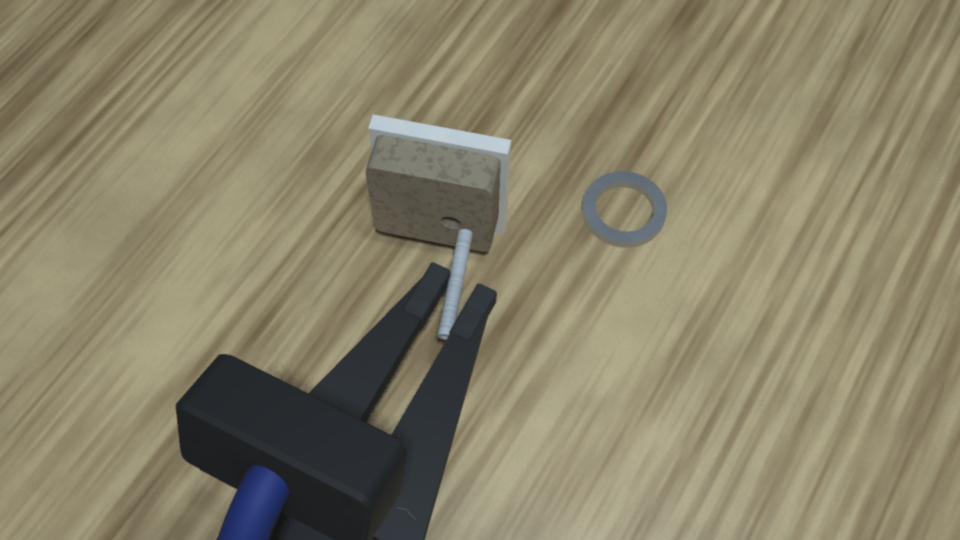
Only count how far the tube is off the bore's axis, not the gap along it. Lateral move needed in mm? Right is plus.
-7.1 mm
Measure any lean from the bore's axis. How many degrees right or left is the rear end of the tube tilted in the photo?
3.2° right.
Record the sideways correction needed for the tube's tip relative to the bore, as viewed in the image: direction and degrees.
Right, 3.2°
